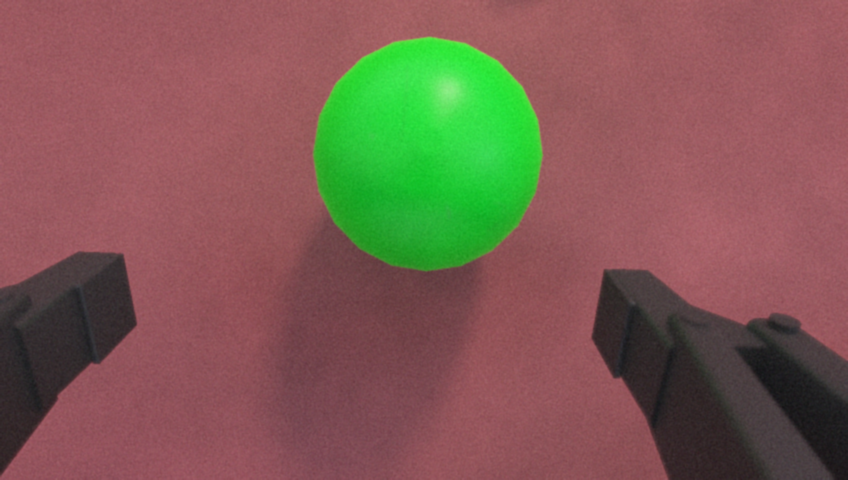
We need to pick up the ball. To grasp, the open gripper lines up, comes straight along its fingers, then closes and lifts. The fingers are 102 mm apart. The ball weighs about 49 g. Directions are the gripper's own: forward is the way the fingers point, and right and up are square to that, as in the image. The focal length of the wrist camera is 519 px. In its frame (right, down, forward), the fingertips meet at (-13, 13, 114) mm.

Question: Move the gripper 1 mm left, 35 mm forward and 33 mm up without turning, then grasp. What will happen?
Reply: It's held firmly, and lifts cleanly.

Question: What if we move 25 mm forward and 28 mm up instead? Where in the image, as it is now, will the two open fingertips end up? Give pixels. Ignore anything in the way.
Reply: (163, 138) and (584, 154)

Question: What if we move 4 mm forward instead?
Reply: (141, 280) and (591, 294)

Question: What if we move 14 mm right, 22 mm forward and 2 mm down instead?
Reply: (232, 259) and (623, 271)

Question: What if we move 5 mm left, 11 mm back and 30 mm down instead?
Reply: (103, 434) and (567, 446)

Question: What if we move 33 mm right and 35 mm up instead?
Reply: (270, 136) and (789, 155)

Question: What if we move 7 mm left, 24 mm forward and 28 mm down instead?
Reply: (167, 339) and (529, 350)

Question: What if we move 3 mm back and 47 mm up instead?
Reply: (78, 64) and (643, 86)
